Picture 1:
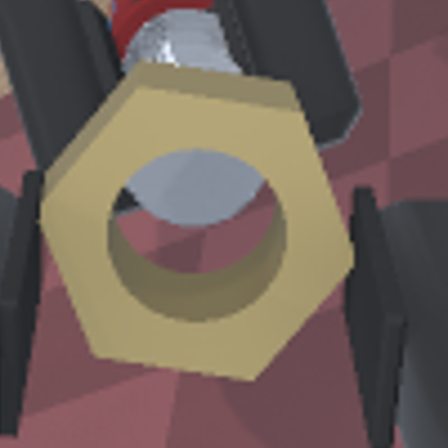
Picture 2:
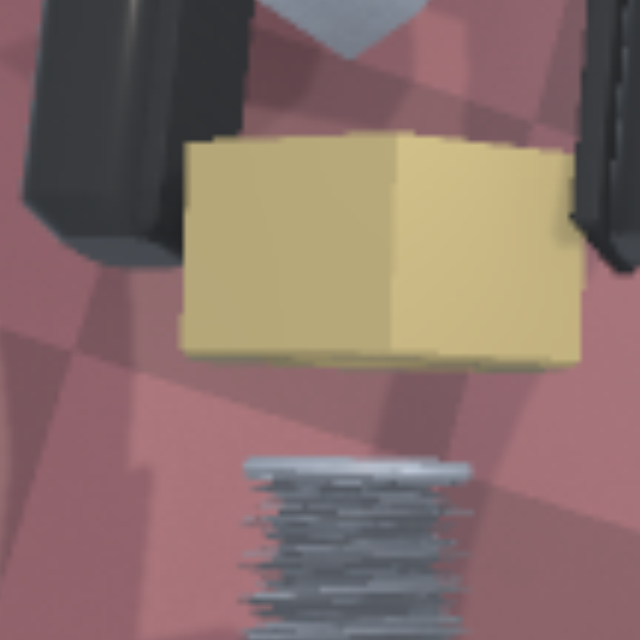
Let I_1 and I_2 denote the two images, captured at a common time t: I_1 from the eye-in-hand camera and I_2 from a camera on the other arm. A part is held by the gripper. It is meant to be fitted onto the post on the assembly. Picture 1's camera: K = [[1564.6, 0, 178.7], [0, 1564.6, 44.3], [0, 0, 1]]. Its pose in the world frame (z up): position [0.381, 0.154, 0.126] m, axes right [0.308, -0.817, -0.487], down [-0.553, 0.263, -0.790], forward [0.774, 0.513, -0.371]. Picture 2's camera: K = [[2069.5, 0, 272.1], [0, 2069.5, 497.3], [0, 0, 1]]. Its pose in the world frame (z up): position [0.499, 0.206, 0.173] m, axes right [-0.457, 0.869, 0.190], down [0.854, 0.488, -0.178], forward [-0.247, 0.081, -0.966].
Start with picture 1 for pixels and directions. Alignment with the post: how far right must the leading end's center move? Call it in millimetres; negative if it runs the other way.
0
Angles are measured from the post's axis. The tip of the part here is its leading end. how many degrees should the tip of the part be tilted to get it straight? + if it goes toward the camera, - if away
+2°
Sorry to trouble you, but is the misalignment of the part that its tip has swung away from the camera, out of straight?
Yes
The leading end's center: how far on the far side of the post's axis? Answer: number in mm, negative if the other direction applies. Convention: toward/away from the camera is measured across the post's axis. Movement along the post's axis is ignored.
2
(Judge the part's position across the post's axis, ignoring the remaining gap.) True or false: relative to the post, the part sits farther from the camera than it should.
True
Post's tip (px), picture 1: (194, 156)
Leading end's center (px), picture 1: (194, 195)
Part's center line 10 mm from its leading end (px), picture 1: (196, 235)
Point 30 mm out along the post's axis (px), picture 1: (209, 300)
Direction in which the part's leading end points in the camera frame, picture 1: [-0.01, -0.18, 0.98]
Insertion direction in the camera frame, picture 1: [-0.02, -0.21, 0.98]
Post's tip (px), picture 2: (357, 459)
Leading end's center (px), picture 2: (372, 364)
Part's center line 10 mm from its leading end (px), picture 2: (378, 167)
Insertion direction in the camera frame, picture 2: [-0.03, 1.00, 0.00]
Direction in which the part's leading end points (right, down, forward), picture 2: [-0.03, 1.00, 0.04]
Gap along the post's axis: 5 mm
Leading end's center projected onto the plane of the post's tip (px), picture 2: (369, 460)
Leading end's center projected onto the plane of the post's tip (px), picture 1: (192, 176)
